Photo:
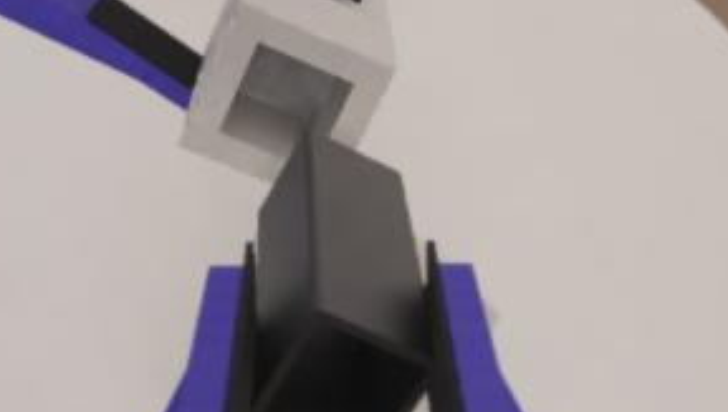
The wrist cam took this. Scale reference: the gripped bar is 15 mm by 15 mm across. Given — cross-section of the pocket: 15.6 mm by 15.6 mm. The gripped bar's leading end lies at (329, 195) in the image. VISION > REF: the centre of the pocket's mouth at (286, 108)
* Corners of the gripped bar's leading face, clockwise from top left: (306, 126), (404, 174), (351, 261), (254, 217)
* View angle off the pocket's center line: 21 degrees
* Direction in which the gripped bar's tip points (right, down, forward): [-0.06, -0.46, 0.88]
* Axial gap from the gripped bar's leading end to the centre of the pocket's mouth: 22.9 mm
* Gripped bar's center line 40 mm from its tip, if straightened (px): (329, 352)
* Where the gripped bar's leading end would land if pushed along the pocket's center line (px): (329, 133)
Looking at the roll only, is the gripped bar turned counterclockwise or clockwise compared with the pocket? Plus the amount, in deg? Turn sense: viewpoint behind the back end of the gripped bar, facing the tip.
Clockwise, 4 degrees
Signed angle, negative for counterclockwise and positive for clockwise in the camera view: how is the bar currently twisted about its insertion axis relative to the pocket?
4°
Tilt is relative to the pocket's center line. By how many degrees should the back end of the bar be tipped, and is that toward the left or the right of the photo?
2°, toward the left.
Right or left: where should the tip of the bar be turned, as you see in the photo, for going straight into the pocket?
right
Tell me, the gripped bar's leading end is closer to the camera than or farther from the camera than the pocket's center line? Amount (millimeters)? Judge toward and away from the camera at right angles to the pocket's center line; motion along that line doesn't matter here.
Farther, 3.7 mm
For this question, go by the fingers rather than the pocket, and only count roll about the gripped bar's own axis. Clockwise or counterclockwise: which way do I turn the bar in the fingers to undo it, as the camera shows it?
counterclockwise
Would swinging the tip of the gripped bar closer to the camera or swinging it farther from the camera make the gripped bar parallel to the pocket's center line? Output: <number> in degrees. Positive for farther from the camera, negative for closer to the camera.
1
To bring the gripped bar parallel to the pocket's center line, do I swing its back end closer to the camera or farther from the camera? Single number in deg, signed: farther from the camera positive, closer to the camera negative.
-1
